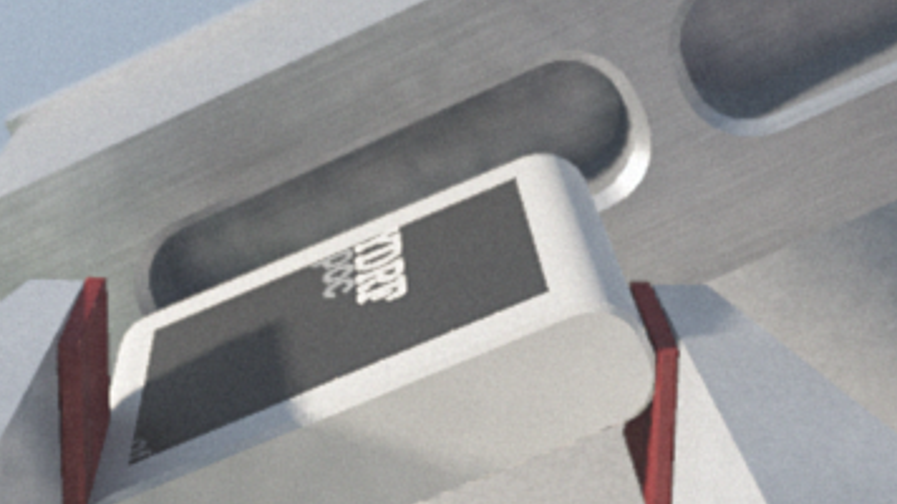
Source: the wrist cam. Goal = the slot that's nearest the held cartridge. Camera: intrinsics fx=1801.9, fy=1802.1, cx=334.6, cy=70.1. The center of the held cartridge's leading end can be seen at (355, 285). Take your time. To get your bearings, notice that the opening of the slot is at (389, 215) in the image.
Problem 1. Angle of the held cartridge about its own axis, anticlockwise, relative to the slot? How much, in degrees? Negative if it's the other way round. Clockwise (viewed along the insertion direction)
-1

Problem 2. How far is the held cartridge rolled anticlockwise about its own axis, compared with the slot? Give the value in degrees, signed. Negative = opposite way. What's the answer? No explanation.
-1

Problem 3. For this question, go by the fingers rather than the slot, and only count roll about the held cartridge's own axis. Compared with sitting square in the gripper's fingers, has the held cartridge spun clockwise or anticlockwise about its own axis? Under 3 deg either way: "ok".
anticlockwise

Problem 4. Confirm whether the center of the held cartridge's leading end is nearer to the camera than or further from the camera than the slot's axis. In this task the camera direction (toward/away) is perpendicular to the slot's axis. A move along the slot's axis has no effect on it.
further

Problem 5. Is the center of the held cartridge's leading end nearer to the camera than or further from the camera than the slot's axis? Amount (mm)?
further, 5.7 mm

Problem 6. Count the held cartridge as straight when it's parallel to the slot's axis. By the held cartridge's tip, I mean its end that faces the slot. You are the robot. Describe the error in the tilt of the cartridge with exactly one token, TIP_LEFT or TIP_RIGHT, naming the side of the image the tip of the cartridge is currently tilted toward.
TIP_LEFT

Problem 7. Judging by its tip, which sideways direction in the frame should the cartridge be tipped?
Right

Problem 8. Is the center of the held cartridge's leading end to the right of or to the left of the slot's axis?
left

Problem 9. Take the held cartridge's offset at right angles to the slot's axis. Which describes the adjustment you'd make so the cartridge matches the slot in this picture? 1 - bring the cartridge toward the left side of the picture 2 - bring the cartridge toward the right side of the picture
2

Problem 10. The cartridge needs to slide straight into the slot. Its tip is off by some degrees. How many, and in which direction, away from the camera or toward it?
5 degrees, toward the camera.

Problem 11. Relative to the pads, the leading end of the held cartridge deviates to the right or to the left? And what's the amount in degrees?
left, 2 deg

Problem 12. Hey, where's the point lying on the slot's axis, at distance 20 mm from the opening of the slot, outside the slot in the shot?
(390, 272)

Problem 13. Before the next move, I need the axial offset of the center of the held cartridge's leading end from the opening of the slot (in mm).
8.5 mm

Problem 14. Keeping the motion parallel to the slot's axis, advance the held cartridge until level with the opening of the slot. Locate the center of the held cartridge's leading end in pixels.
(356, 260)

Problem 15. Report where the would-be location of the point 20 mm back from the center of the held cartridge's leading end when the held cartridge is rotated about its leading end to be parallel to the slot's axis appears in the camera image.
(354, 351)
